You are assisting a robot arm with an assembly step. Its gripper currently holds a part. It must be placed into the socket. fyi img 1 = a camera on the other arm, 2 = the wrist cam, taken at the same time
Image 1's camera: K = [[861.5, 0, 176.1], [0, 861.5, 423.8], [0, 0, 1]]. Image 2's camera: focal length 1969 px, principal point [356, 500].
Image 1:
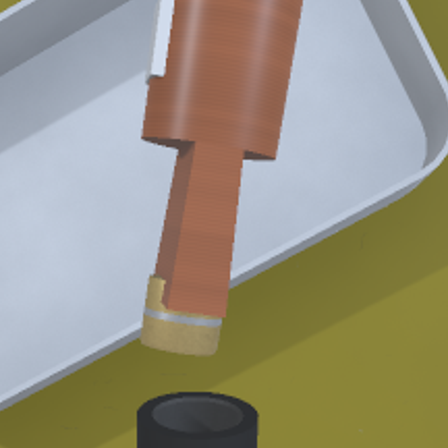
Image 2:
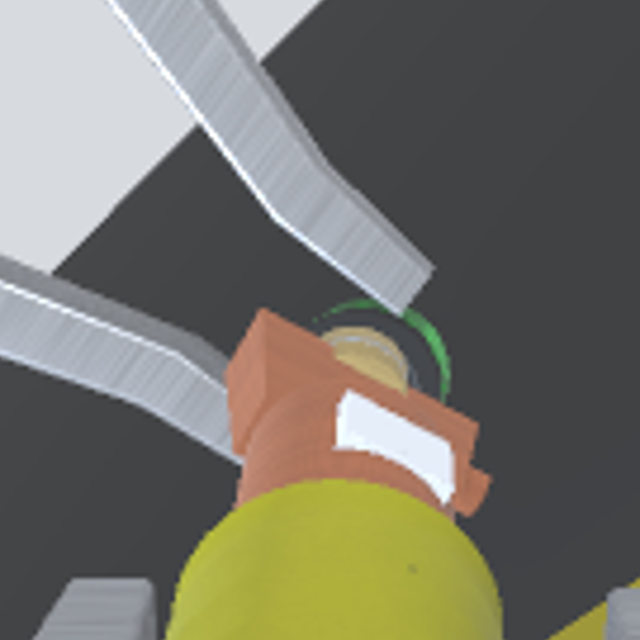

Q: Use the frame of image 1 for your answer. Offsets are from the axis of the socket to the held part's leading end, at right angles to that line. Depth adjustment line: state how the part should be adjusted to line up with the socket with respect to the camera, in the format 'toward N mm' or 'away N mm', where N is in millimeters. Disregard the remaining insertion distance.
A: away 1.4 mm
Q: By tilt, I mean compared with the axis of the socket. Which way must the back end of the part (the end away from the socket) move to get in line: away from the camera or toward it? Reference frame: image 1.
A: Toward it
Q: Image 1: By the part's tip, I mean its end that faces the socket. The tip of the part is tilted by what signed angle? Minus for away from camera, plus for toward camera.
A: +10°
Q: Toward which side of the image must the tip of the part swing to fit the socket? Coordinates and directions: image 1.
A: Right
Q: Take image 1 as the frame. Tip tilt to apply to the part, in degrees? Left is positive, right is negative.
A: -8°
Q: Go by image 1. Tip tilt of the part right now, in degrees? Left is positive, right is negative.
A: +8°
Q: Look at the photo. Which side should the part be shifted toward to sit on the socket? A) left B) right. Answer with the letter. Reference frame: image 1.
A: B
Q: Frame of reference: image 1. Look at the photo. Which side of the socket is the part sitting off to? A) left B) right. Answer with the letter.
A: A
